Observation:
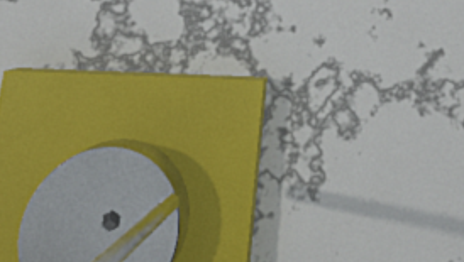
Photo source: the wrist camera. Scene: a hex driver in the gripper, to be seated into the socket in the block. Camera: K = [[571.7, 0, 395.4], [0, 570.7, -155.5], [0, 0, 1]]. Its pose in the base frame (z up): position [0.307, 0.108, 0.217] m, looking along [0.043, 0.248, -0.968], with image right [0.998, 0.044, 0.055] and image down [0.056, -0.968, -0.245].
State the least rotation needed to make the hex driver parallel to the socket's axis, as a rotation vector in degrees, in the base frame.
[2, 1, 0]
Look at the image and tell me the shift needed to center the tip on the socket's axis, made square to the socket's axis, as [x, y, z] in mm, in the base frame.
[-20.7, -9.6, 0.0]
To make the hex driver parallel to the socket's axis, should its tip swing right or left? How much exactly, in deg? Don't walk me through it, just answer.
left, 1°
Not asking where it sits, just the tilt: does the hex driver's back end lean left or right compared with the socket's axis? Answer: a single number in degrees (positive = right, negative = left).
-1
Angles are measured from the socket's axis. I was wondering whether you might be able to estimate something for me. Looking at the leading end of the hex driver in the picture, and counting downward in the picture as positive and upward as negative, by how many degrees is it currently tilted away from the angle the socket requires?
+2°
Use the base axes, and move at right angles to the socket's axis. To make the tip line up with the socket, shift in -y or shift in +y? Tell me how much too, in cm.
-y, 1.0 cm
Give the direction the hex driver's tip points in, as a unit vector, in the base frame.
[0.02, -0.04, -1.00]
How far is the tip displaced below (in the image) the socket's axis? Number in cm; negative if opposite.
-0.9
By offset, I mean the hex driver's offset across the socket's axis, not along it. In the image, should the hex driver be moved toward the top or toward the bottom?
Bottom
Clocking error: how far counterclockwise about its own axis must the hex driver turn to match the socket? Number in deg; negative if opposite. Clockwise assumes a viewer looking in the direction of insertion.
-1
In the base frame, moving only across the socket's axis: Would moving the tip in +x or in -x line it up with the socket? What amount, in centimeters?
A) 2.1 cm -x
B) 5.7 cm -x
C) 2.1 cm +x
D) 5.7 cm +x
A
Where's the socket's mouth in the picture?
(110, 221)
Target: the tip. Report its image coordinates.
(171, 201)
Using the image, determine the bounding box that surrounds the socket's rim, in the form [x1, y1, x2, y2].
[101, 211, 119, 231]
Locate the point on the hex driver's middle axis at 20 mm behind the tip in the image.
(145, 225)
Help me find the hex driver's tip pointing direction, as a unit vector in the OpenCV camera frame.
[-0.04, 0.29, 0.96]
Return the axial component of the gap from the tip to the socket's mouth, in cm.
1.1 cm
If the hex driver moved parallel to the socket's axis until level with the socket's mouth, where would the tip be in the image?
(183, 188)
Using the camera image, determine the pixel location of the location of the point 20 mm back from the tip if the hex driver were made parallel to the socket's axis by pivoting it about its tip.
(146, 229)
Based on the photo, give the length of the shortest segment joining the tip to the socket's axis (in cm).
2.3 cm
